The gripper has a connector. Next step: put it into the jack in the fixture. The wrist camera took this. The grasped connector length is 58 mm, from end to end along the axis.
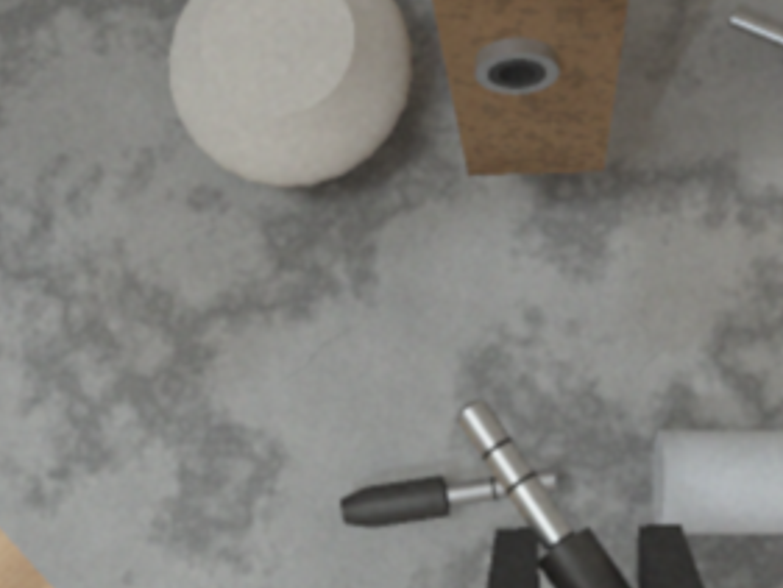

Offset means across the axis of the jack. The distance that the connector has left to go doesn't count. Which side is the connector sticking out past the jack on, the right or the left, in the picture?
left

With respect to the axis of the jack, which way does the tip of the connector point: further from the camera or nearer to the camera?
Further

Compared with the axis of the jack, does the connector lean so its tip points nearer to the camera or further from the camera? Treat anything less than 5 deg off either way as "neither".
Further

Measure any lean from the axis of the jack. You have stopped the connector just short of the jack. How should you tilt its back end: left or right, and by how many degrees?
Left, 33°

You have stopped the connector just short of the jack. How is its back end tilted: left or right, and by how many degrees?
Right, 33°

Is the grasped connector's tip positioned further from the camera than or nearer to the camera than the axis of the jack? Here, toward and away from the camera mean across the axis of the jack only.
Nearer

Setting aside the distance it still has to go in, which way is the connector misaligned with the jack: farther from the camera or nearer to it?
Nearer
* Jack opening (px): [517, 74]
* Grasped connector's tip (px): [468, 407]
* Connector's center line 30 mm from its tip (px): [562, 544]
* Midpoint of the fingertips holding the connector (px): [588, 553]
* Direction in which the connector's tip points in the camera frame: [-0.55, -0.82, 0.14]
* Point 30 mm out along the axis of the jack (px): [520, 234]
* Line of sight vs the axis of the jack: 63 deg
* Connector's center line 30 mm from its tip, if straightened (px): [472, 574]
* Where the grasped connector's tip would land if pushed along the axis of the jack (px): [462, 70]
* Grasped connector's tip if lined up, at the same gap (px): [524, 407]
